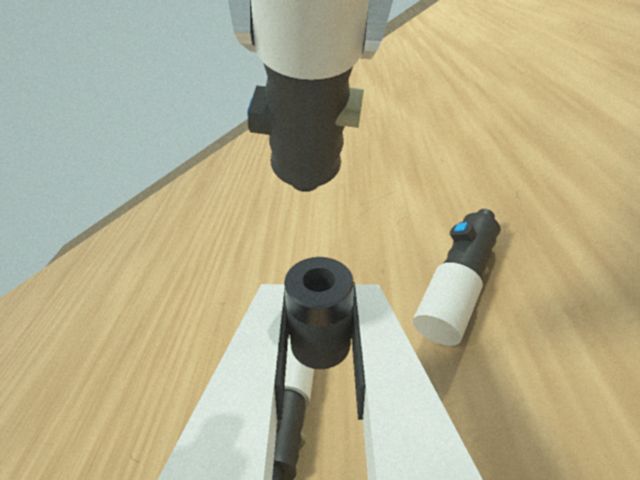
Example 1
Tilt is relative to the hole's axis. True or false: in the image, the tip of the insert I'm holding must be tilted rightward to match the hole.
True
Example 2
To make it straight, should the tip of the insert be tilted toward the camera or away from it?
The tip should be tilted 16° toward the camera.
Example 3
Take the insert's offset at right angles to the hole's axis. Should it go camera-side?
Yes.
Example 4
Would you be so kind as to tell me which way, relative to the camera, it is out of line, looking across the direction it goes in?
Away from the camera
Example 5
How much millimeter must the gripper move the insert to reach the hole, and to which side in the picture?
2.0 mm to the right
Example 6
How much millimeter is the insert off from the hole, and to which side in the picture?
2.0 mm to the left
